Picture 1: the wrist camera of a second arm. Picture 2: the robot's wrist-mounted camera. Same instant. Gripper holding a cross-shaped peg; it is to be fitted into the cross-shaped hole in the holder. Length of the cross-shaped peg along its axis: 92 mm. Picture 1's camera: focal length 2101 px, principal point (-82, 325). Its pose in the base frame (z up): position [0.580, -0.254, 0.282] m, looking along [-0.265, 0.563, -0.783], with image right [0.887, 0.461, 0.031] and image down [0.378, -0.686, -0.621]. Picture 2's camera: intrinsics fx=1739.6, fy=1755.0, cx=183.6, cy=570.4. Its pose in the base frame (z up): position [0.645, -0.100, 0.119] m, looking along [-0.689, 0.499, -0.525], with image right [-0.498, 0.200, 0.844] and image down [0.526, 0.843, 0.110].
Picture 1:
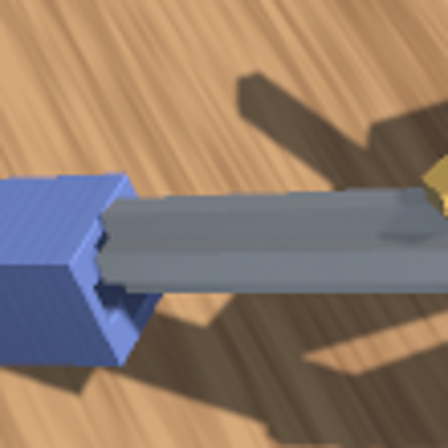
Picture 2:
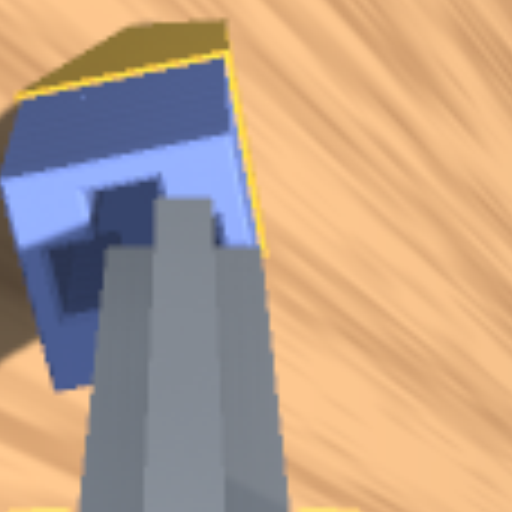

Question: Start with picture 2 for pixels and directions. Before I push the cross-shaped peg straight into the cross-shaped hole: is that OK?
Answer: Not yet. Twist the cross-shaped peg 12° counterclockwise, as seen from its tail end. Move the cross-shaped peg 4 mm left. Then push it straight in.
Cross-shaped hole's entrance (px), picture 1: (125, 269)
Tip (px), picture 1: (118, 246)
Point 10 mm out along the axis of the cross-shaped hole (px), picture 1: (178, 269)
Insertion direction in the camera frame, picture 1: [-0.78, -0.01, 0.63]
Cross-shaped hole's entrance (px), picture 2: (138, 269)
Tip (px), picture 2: (184, 270)
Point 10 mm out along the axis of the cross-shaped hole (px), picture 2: (135, 309)
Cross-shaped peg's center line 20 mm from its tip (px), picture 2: (184, 355)
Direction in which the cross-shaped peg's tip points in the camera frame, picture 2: [0.00, -0.51, 0.86]
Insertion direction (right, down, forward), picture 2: [0.00, -0.51, 0.86]
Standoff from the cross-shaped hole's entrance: 0 mm
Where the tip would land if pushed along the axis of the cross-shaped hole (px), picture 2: (184, 269)
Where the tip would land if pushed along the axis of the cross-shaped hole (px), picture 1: (117, 246)
